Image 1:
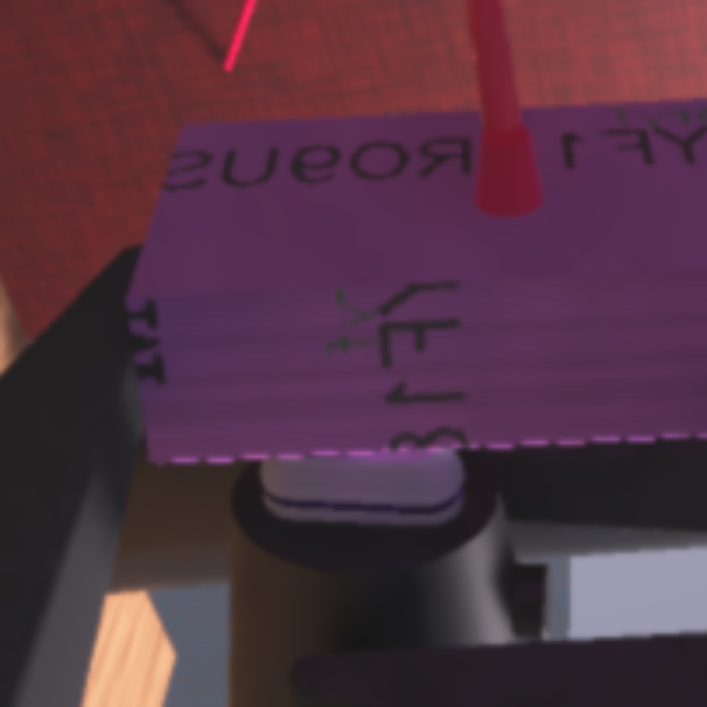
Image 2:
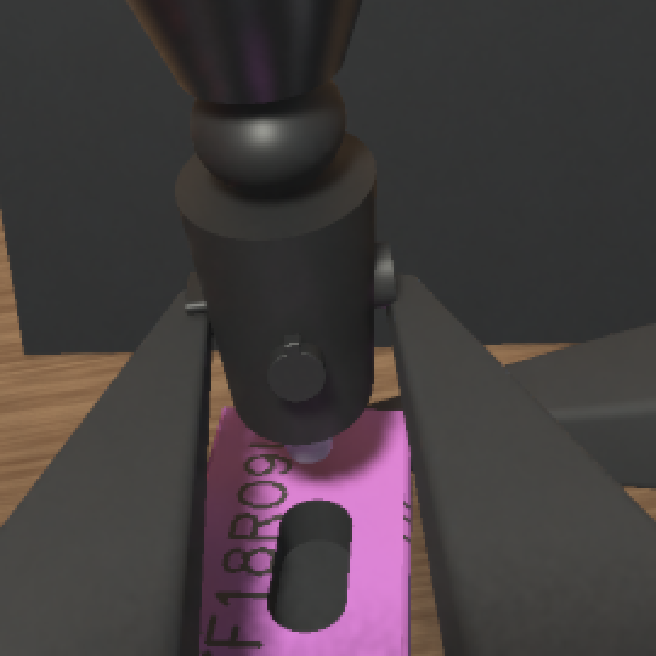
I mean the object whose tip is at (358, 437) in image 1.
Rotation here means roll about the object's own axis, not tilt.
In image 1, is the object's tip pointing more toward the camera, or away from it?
toward
